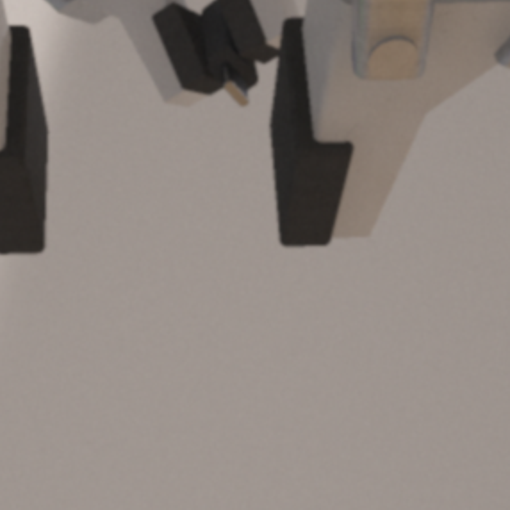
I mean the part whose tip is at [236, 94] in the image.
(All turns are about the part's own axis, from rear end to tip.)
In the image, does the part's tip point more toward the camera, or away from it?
toward
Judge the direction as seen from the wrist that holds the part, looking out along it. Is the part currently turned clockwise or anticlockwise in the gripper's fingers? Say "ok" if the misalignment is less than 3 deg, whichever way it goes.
clockwise
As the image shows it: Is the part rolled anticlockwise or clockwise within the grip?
anticlockwise
